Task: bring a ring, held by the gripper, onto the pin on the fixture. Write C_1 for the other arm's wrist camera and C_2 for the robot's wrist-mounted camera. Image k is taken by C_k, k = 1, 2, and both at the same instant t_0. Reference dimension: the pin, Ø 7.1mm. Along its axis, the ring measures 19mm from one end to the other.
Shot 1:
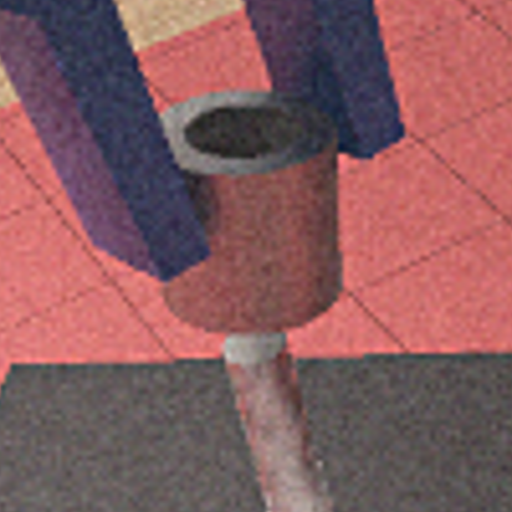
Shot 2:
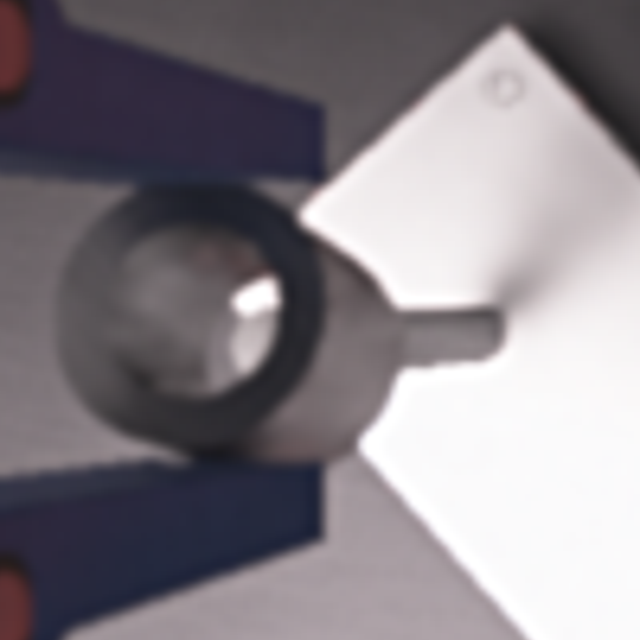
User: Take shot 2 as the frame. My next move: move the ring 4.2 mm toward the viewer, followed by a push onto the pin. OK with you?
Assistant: No. That move goes the wrong way. Swing the ring's back end 11° toward the bottom of the picture, pivoting on its leading end. Move the ring 4.2 mm away from the viewer. Then push it straight on.
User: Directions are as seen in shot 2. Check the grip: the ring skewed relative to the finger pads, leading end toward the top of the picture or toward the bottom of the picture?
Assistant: down
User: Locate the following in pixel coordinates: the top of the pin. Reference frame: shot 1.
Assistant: (254, 343)
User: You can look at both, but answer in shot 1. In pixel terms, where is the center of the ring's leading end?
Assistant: (253, 289)
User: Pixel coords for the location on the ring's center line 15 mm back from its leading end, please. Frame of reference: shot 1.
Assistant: (245, 163)
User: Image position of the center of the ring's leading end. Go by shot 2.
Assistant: (284, 356)
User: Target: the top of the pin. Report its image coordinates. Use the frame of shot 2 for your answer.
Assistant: (277, 346)
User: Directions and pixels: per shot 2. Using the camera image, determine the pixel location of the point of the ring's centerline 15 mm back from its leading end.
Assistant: (210, 320)
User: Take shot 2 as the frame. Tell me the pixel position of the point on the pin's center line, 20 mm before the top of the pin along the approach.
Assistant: (180, 352)
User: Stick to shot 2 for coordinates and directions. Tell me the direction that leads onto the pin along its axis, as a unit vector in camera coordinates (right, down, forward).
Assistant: [0.07, 0.00, 1.00]
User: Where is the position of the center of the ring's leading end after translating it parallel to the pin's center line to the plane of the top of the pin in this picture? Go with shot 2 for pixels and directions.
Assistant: (329, 353)
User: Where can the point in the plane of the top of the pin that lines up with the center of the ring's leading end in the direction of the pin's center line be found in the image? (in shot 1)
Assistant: (273, 362)
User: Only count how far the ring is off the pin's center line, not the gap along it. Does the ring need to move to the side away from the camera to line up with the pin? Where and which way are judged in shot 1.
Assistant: Yes
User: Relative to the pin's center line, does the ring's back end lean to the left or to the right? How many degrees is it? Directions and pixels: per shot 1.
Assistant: right, 10°
